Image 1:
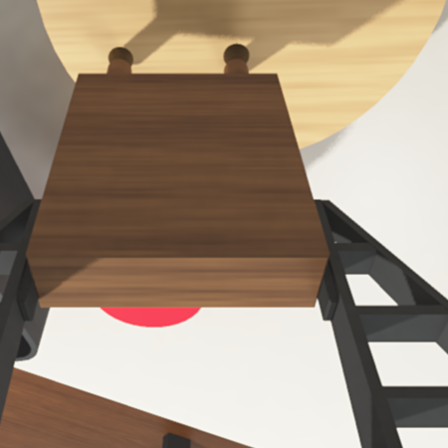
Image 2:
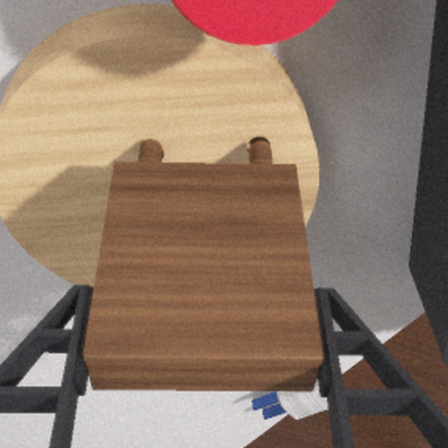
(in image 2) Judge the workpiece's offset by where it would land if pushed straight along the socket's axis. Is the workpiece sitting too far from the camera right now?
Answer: No
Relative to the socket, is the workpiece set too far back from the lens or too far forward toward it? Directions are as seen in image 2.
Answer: Too far forward toward the lens, 2.5 mm.
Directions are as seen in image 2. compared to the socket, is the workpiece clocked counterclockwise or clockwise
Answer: clockwise
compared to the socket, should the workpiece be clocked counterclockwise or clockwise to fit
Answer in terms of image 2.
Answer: counterclockwise
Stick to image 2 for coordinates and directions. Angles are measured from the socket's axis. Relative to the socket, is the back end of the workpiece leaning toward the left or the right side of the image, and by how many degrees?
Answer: Toward the left side, 3 degrees
